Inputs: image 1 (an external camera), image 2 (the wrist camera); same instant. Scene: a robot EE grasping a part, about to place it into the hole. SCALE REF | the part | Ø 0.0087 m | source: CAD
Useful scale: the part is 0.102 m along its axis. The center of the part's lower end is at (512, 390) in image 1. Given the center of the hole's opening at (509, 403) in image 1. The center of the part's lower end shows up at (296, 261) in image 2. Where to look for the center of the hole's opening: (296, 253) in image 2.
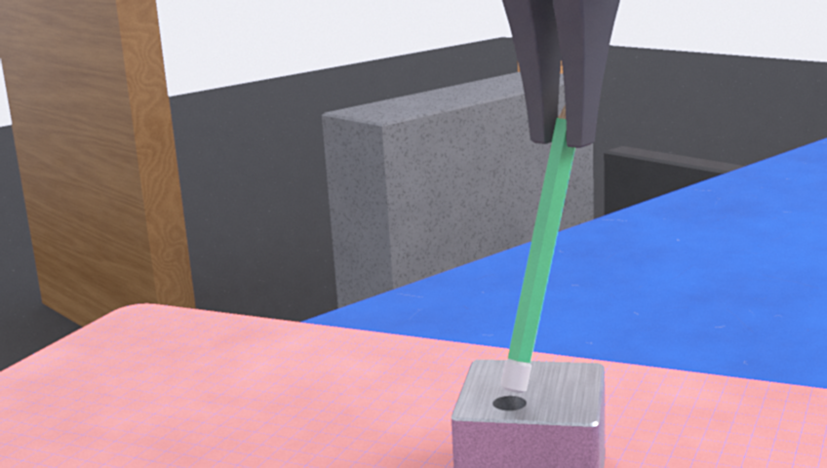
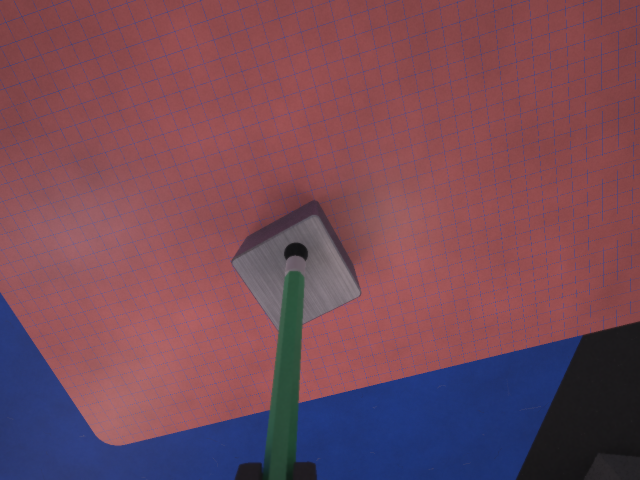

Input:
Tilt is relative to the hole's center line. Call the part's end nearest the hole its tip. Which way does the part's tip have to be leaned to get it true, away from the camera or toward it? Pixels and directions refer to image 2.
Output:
Away
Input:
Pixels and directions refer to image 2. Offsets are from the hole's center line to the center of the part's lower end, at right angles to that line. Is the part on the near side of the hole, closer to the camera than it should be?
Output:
No
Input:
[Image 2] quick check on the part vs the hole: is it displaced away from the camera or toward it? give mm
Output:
away from the camera, 2 mm
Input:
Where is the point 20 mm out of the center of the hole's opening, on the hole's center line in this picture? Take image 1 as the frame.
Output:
(507, 346)
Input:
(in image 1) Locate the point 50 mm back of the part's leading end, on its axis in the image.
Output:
(543, 241)
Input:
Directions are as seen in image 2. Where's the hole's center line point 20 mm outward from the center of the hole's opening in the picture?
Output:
(293, 270)
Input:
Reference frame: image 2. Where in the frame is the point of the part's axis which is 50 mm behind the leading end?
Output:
(287, 361)
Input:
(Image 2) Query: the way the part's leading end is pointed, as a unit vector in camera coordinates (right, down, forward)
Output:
[0.00, -0.65, 0.76]
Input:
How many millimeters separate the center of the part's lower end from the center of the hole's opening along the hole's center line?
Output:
4 mm
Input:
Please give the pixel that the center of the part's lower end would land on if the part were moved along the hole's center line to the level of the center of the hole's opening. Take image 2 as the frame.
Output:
(296, 258)
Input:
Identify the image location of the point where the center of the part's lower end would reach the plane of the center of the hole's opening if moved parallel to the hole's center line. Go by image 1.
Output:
(513, 400)
